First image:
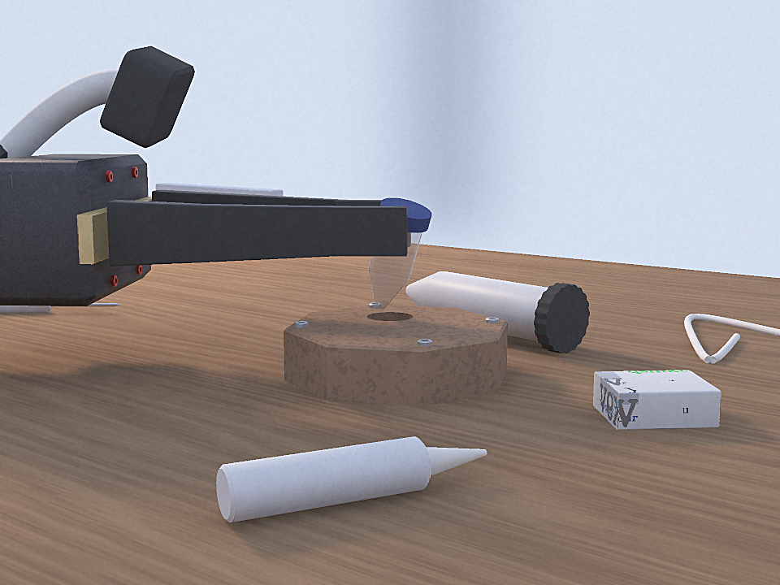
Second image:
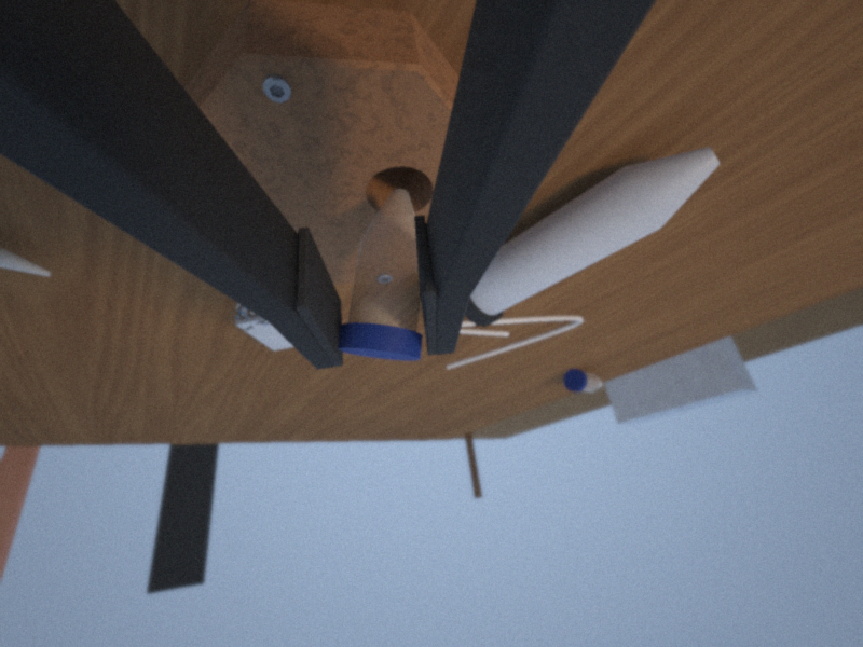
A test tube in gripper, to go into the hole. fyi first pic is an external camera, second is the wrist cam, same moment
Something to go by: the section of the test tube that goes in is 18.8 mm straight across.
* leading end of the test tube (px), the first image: [380, 306]
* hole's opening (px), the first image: [390, 316]
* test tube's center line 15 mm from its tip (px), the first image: [388, 276]
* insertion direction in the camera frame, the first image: [0.00, 0.99, 0.17]
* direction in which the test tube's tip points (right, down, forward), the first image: [-0.24, 0.88, 0.40]
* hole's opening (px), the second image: [399, 193]
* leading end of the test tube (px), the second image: [400, 192]
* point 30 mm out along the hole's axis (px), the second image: [409, 274]
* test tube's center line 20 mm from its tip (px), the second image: [391, 257]
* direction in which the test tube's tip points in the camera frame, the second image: [0.11, -0.98, 0.19]
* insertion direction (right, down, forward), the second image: [-0.12, -0.89, 0.43]
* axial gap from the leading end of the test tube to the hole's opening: 4 mm
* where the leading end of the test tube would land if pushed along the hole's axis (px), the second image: [399, 181]
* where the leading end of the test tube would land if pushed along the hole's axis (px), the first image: [380, 316]
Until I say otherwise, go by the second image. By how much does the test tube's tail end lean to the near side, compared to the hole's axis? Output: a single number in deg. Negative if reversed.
-15
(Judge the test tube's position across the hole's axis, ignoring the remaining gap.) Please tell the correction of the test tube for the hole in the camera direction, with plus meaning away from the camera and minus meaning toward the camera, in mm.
+5 mm
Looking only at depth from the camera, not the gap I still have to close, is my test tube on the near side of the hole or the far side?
It's on the near side.
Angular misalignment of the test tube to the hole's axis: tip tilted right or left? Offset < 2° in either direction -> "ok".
right
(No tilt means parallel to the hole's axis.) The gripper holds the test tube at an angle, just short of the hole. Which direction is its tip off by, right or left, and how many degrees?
Right, 13 degrees
